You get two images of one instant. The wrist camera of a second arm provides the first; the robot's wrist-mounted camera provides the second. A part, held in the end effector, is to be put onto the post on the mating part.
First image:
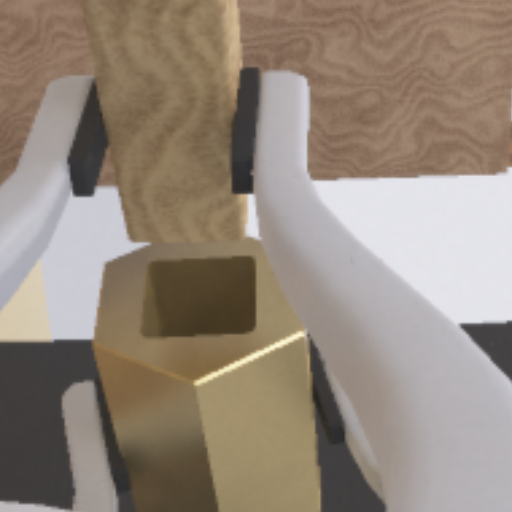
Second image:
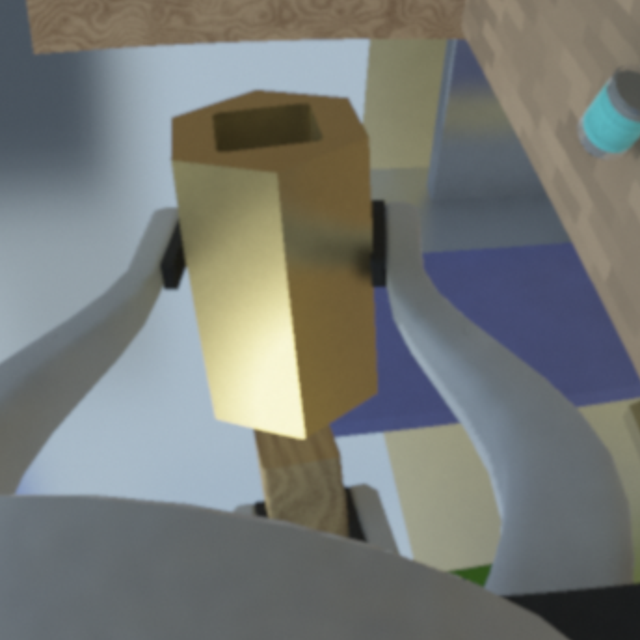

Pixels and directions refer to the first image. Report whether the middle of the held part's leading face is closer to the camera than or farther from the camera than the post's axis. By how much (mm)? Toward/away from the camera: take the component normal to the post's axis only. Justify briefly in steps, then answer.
The first image: leading end at (199, 295), post at (190, 196)
The second image: leading end at (290, 377), post at (295, 441)
Let g be the gap along the axis, d the offset away from the first image's camera, and s the offset to the right in the first image
s ≈ -0.7 mm
In the first image it looks 11.5 mm out along the axis: 0.67 g - 0.75 d = 11.5
In the second image it looks 9.6 mm out along the axis: 0.83 g + 0.55 d + 0.04 s = 9.6
Solving: g = 13.7 mm, d = -3.1 mm
=> closer, 3.1 mm
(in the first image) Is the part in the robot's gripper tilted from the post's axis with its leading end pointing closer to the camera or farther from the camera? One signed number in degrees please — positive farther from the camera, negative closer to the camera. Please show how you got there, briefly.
Leading end at (199, 295)
30 mm back along its center line: (226, 459)
If it were straight, that would be at (222, 426)
The difference has a component of 34.7 px closer to the camera
At about 6.44 px/mm, that's 34.7 / 6.44 = 5.4 mm
Its back end leans asin(5.4 / 30) = 10° that way, so its leading end points farther from the camera
=> 10
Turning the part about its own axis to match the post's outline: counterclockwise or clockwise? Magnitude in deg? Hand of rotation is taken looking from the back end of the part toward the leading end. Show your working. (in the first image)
Across its leading end, its midline runs from (97, 300) to (302, 290)
Matched to the post, that would run from (98, 298) to (302, 292)
So it's rolled about 2° clockwise
=> counterclockwise, 2 degrees
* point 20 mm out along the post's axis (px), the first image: (206, 305)
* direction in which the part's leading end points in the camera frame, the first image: [0.01, -0.80, -0.60]
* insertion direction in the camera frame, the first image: [0.04, -0.68, -0.73]
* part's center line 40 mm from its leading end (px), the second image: (265, 131)
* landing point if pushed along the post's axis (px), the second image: (299, 452)
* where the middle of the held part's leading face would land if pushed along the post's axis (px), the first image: (187, 219)
